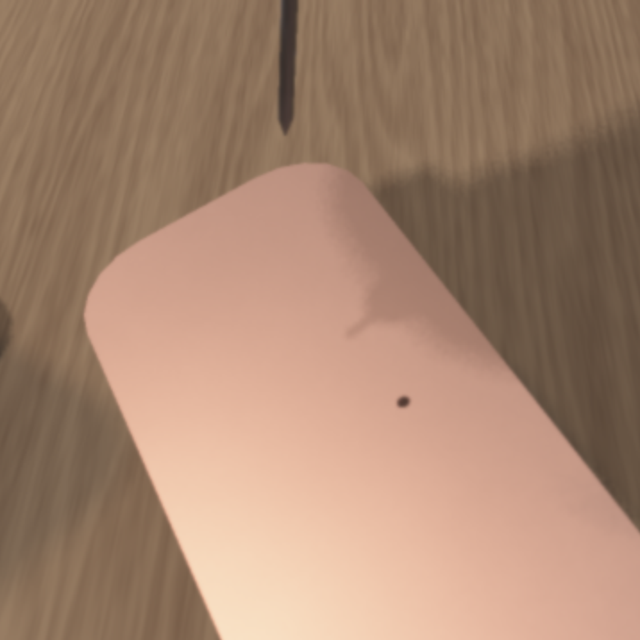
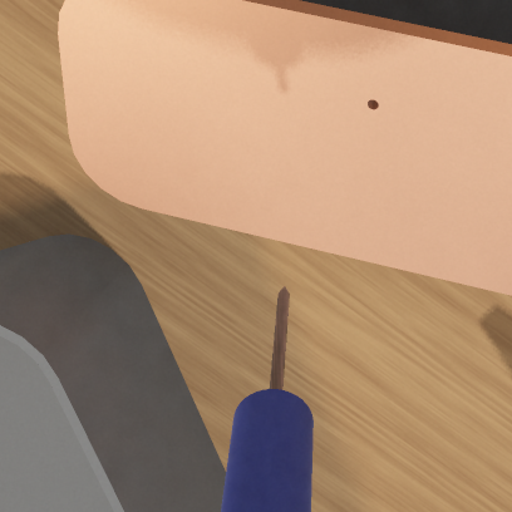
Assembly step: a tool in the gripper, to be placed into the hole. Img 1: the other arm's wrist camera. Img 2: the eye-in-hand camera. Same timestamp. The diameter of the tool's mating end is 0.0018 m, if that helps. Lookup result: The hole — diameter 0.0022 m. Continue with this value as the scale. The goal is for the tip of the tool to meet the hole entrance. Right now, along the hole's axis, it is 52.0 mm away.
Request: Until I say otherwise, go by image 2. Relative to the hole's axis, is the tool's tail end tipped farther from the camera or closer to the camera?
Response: Closer
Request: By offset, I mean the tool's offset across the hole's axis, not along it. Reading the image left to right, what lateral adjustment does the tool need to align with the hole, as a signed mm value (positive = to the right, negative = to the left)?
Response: +2 mm
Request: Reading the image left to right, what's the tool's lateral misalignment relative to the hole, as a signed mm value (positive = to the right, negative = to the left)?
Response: -2 mm
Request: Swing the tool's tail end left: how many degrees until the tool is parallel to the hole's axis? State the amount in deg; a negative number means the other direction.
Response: 9
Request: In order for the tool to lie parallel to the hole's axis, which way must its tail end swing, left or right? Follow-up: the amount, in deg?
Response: 9 degrees left
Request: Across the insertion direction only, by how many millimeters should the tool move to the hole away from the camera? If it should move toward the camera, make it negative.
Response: -1 mm
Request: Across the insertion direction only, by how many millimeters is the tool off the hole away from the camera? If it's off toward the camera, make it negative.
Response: +1 mm
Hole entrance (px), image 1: (403, 402)
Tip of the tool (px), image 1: (285, 135)
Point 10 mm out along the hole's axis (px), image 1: (387, 361)
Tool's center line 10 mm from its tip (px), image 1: (287, 68)
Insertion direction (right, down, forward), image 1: [0.26, 0.57, 0.78]
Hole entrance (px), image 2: (373, 104)
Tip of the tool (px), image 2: (284, 286)
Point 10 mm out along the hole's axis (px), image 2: (360, 134)
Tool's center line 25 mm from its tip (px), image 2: (277, 373)
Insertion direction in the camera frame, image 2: [0.25, -0.66, 0.71]
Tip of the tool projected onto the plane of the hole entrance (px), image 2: (363, 106)
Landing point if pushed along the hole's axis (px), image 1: (393, 397)
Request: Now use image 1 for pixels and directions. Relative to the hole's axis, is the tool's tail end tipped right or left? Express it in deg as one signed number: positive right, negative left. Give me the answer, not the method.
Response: 18
